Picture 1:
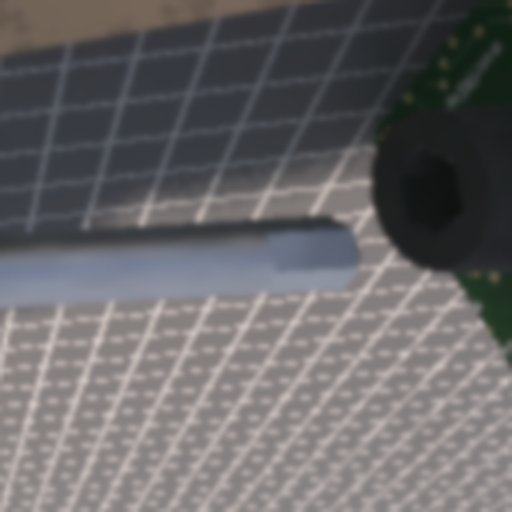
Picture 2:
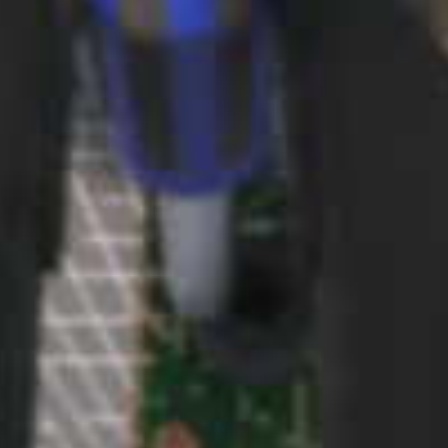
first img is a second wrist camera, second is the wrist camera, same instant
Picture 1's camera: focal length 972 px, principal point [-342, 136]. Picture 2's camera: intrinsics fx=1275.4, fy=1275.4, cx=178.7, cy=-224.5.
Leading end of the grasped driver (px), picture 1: [340, 251]
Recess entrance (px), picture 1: [425, 191]
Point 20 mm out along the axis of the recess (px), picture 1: [243, 198]
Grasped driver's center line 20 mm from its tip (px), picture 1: [164, 261]
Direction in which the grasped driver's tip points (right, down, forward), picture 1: [1.00, -0.06, -0.04]
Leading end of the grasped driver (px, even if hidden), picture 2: [200, 290]
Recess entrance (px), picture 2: [256, 292]
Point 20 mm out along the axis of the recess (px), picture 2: [263, 237]
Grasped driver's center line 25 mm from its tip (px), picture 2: [195, 217]
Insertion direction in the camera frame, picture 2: [0.00, 0.66, 0.75]
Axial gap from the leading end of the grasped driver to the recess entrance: 0.0065 m
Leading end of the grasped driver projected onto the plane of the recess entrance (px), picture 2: [199, 306]
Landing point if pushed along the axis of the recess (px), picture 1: [397, 249]

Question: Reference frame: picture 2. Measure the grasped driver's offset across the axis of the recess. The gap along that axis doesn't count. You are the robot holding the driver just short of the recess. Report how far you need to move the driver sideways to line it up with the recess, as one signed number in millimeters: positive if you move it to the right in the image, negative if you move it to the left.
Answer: +7.8 mm

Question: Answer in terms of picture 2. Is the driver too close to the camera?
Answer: Yes.

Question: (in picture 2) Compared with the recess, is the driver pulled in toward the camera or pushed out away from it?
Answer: Pulled in

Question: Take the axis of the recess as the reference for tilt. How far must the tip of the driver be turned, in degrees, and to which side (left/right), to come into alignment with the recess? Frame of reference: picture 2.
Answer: 2 degrees, left
